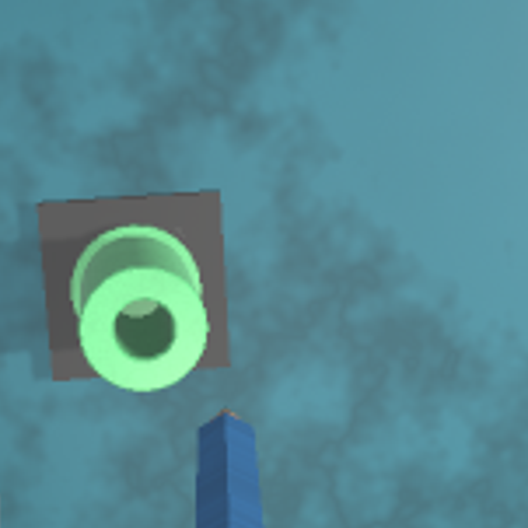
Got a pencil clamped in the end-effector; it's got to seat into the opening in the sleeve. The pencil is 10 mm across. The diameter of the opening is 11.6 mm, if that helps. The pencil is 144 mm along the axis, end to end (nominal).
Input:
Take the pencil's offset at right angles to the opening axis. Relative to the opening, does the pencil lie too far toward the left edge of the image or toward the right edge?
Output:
It lies too far toward the right edge.
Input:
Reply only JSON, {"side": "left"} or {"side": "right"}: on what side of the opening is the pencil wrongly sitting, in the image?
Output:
{"side": "right"}
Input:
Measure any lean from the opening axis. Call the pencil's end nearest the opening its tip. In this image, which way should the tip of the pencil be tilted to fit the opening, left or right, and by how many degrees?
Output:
Left, 6 degrees
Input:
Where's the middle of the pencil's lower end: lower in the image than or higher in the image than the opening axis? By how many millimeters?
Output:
6.3 mm lower
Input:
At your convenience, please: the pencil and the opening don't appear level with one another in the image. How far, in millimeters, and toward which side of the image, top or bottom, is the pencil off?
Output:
Toward the bottom, 6.3 mm
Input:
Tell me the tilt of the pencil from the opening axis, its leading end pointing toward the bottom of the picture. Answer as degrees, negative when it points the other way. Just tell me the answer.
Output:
-3
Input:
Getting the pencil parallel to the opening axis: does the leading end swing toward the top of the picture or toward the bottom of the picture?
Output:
down
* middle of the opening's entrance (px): (143, 330)
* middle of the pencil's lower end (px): (225, 410)
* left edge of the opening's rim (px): (113, 330)
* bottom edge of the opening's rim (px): (144, 359)
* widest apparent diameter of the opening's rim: 61 px
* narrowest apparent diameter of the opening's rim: 59 px
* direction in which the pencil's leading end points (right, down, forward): [-0.02, -0.27, 0.96]
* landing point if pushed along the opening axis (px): (206, 360)
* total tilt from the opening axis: 7 deg
